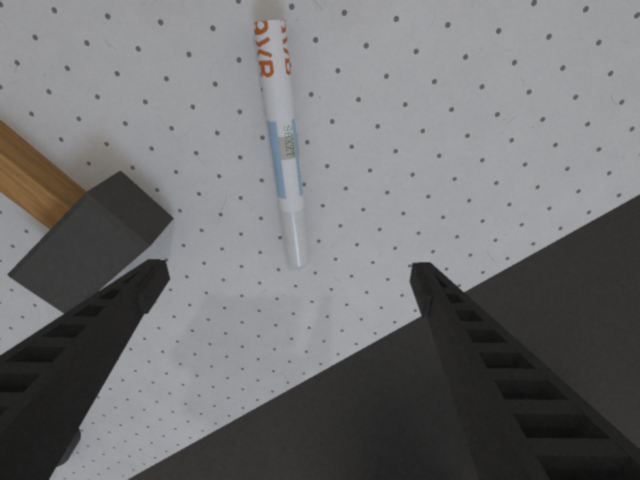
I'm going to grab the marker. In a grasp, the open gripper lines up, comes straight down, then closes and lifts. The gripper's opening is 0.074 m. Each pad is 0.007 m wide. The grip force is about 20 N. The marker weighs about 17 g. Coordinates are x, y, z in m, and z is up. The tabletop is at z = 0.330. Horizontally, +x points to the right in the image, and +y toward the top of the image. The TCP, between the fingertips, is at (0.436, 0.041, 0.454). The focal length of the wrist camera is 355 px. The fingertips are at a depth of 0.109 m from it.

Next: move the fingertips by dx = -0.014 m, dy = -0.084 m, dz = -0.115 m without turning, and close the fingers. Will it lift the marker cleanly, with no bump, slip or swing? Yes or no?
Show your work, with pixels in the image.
Open fingertips: (236, 276) and (341, 277)
Their height above the table: 0.009 m
Way in: clear.
Between the pads: nothing. They close 0.010 m to the side of it.
Answer: No

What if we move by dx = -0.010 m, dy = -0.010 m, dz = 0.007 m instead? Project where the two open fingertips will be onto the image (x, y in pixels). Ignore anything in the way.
(133, 309) and (378, 311)

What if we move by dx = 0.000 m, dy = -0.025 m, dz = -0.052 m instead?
(222, 250) and (380, 252)

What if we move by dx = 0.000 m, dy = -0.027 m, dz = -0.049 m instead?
(221, 258) and (380, 260)

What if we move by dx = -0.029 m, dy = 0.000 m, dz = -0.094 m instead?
(182, 170) and (319, 172)

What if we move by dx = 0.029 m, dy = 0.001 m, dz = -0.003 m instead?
(265, 260) and (502, 263)

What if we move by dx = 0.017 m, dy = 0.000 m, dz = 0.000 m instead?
(222, 270) and (465, 272)

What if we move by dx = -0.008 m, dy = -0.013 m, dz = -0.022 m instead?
(176, 265) and (372, 267)
